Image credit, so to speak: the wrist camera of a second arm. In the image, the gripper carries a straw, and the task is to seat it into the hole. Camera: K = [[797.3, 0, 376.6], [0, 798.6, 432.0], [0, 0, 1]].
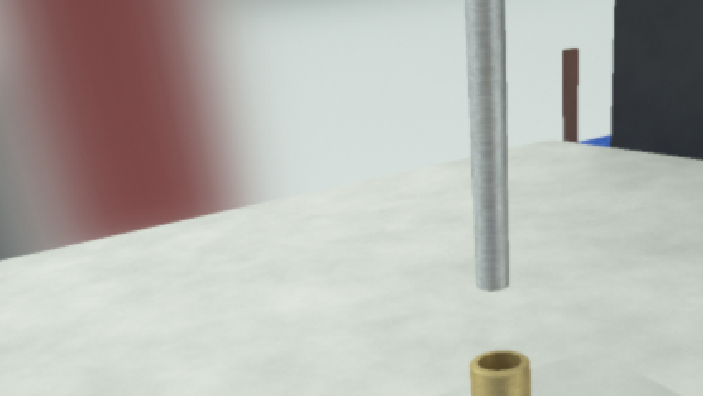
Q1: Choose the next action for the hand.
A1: Swing the straw's top 6° further from the camera, pivoting on its tip. Move the straw 10 mm nearer to the camera. Then push it straight in.
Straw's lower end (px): (492, 284)
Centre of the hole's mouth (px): (499, 361)
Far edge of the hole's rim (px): (499, 352)
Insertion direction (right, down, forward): [0.11, 0.87, 0.48]
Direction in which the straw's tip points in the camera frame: [0.11, 0.82, 0.56]
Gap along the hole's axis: 10 mm
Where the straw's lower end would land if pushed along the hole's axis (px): (495, 339)
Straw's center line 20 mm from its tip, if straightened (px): (487, 162)
